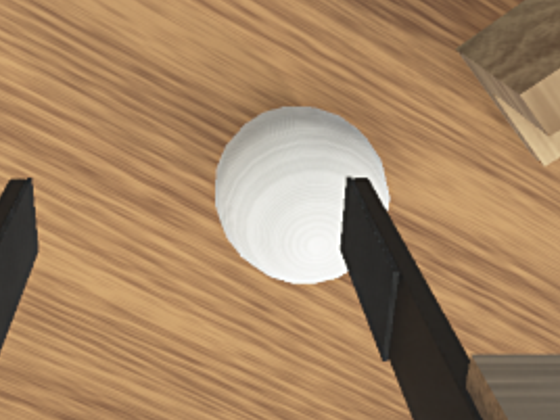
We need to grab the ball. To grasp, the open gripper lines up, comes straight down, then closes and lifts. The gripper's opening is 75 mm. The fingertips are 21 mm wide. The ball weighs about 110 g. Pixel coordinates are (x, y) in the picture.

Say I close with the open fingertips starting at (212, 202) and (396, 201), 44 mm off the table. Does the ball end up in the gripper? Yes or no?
Yes
